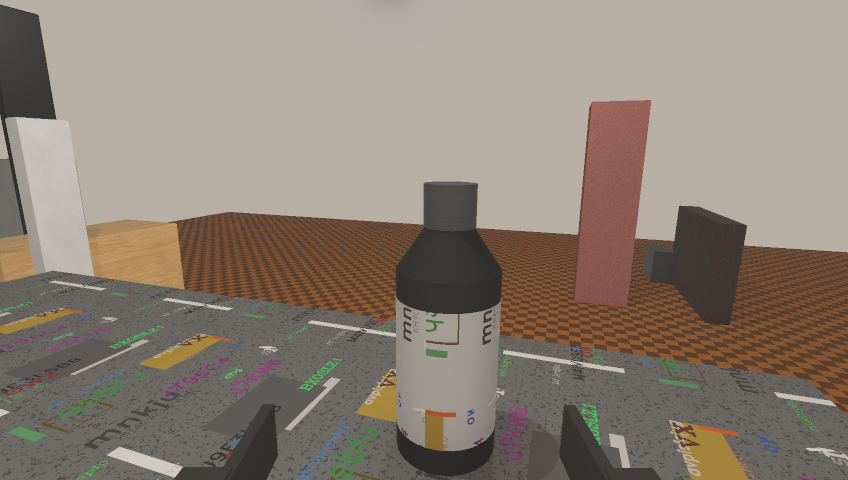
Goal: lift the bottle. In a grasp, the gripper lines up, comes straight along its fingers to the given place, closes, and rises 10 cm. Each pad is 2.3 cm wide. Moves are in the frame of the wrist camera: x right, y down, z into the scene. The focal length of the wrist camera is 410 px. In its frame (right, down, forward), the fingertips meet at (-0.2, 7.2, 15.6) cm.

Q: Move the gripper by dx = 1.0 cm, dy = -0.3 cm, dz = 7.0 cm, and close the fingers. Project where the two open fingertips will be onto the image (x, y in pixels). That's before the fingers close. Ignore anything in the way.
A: (340, 364) and (536, 365)

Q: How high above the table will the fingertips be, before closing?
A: 5.2 cm

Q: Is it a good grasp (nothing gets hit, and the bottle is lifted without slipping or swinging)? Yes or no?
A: Yes
